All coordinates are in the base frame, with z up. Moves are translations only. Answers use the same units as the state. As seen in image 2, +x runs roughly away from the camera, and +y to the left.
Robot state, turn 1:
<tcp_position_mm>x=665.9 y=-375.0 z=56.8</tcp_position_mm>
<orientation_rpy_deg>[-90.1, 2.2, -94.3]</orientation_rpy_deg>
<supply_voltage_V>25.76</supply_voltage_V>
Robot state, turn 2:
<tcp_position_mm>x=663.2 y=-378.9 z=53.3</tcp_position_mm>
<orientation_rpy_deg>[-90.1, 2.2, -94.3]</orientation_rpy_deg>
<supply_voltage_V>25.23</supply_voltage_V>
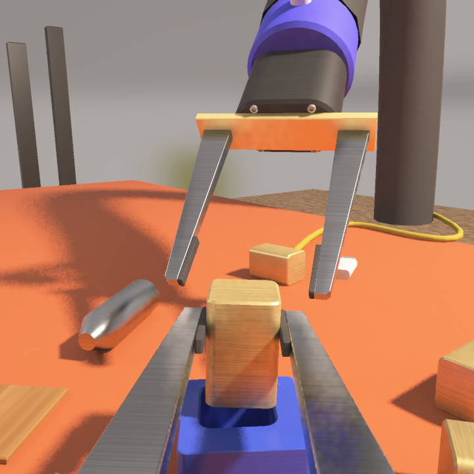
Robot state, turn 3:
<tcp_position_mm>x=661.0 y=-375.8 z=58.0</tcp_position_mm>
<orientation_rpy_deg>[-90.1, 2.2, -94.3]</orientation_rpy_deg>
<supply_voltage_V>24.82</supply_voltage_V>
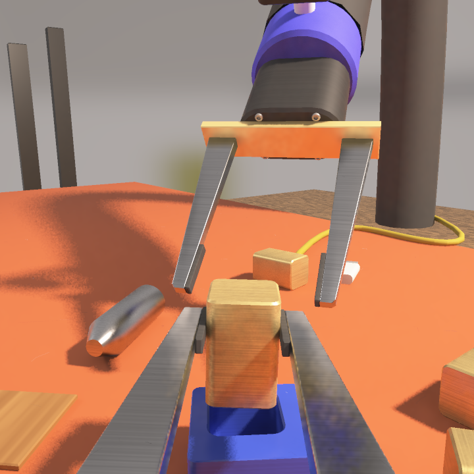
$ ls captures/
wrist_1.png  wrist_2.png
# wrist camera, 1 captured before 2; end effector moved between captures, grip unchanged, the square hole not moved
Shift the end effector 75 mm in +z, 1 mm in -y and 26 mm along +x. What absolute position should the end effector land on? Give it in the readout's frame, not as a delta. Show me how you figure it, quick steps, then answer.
Now at x=661.0 y=-375.8 z=58.0
Move by x=26.0 y=-1.0 z=75.0
x: 661.0 + 26.0 = 687.0
y: -375.8 - 1.0 = -376.8
z: 58.0 + 75.0 = 133.0
So: x=687.0 y=-376.8 z=133.0

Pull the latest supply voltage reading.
24.82 V

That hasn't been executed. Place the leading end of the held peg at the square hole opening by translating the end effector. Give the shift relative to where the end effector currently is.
x=-0.1 y=-1.2 z=-8.8
